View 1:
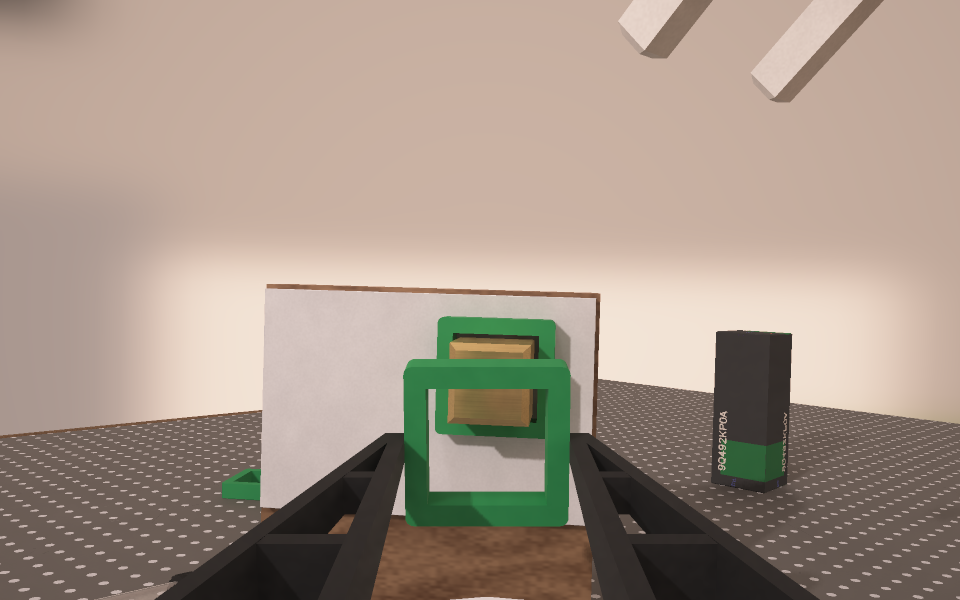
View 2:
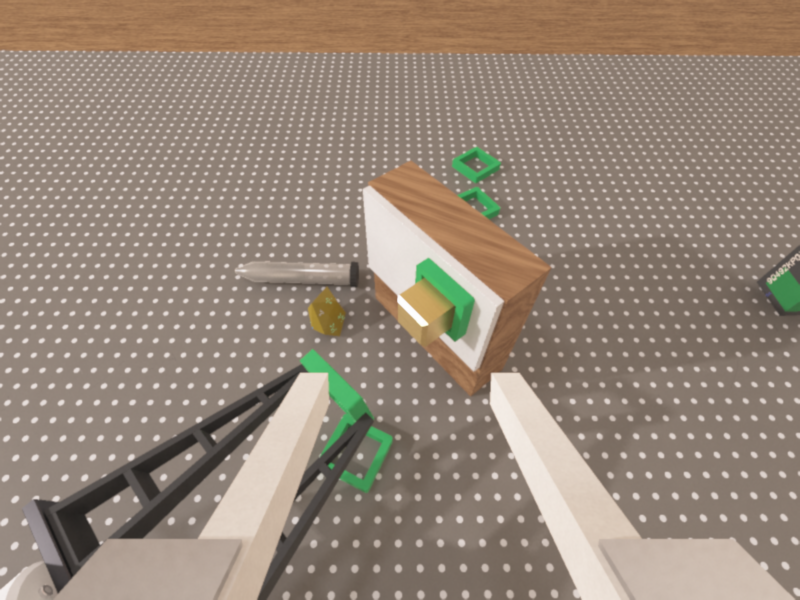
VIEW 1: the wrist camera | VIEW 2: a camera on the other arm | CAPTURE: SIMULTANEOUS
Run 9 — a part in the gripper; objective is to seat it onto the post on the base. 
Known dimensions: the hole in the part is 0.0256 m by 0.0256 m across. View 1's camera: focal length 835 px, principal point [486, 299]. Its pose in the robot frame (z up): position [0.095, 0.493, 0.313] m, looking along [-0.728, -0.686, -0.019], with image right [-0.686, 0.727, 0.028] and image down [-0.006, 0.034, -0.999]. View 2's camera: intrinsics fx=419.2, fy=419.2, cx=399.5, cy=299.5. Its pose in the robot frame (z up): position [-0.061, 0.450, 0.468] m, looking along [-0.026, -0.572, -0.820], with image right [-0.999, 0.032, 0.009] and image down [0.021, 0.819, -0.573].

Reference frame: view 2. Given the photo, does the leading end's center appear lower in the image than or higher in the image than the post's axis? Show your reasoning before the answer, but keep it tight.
Leading end at [344, 384], post at [409, 323]
Gap along the axis ≈ 43.9 mm
Pushed straight on, it lands at [414, 334]
Its miss has a component of 12.1 px toward the bottom of the picture
Scale that way ≈ 1.94 px/mm
Offset = 12.1 / 1.94 = 6.2 mm
=> Lower
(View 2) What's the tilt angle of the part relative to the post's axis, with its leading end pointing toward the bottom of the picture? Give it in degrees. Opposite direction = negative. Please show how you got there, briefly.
Leading end at [344, 384]
10 mm back along its center line: [329, 399]
If it were straight, that would be at [327, 397]
The difference has a component of 3.1 px toward the bottom of the picture
At about 2.13 px/mm, that's 3.1 / 2.13 = 1.5 mm
Its back end leans asin(1.5 / 10) = 9° that way, so its leading end points toward the top of the picture
=> -9
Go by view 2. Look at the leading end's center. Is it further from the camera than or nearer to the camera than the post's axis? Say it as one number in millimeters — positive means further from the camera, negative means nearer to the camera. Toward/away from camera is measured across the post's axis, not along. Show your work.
Leading end at [344, 384], post at [409, 323]
Gap along the axis ≈ 43.9 mm
Pushed straight on, it lands at [414, 334]
Its miss has a component of 2.5 px further from the camera
Scale that way ≈ 0.69 px/mm
Offset = 2.5 / 0.69 = 3.6 mm
=> 3.6
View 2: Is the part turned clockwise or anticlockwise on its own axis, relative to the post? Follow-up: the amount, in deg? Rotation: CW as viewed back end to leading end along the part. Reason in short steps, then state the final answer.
Across its leading end, its midline runs from [321, 362] to [369, 409]
Matched to the post, that would run from [321, 361] to [369, 409]
So it's rolled about 1° anticlockwise
=> 1° anticlockwise
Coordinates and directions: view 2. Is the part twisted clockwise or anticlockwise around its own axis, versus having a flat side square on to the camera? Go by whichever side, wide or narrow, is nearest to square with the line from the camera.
Anticlockwise
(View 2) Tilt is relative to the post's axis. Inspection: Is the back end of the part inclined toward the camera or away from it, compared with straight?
The back end is inclined 5° away from the camera.
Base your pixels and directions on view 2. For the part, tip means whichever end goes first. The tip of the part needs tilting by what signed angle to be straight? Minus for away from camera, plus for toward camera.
-5°
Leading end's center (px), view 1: [486, 435]
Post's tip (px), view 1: [488, 385]
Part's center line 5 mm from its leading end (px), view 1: [486, 443]
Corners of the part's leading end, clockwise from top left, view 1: [406, 358], [567, 358], [564, 511], [408, 511]
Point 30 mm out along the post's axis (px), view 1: [475, 400]
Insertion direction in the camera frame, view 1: [0.10, -0.02, 0.99]
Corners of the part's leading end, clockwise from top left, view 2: [312, 347], [362, 397], [375, 419], [330, 374]
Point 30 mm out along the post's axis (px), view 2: [362, 356]
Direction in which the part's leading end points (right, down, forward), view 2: [0.70, -0.65, 0.30]
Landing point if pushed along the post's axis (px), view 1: [503, 407]
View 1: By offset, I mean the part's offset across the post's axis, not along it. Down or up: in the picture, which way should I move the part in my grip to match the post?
up
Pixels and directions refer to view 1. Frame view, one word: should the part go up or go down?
up
